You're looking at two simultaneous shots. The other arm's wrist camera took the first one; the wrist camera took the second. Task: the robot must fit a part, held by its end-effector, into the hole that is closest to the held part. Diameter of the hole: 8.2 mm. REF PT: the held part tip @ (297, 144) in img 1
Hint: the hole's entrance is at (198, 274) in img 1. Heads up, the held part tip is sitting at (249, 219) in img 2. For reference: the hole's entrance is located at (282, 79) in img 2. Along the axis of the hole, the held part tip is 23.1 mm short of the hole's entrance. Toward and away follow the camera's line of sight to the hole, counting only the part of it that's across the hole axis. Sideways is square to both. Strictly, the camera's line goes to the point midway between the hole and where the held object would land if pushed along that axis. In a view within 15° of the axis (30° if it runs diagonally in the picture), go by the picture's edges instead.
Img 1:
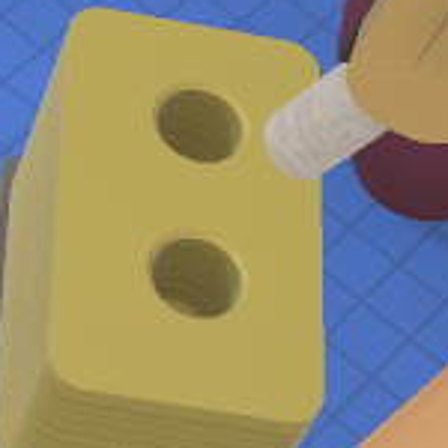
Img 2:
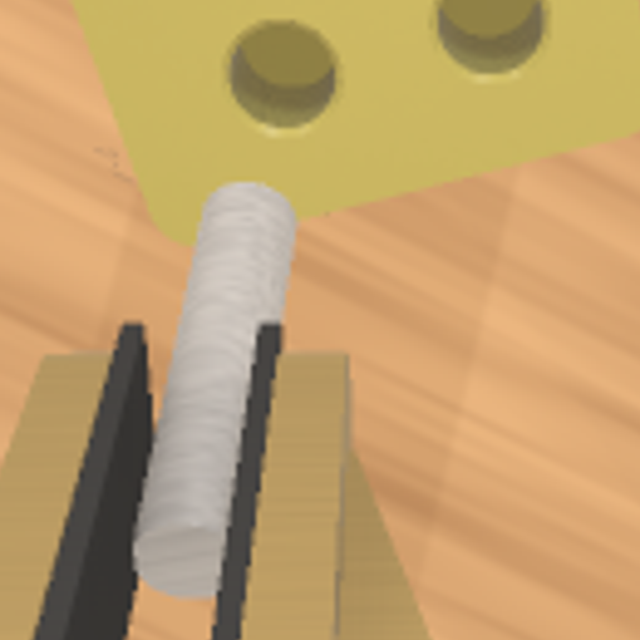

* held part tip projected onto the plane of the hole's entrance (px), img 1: (222, 291)
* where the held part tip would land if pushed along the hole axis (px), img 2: (273, 110)

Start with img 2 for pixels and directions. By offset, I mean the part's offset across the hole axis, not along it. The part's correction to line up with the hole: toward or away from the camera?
Toward

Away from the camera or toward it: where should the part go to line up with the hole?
Toward it

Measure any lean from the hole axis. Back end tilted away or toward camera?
away

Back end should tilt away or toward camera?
toward
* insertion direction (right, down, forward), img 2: [-0.05, -0.46, 0.89]
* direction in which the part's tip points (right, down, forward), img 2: [0.01, -0.71, 0.71]
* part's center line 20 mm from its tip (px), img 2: (211, 430)
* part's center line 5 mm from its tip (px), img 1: (331, 120)
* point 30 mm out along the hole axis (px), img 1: (294, 76)
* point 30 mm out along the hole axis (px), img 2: (250, 222)
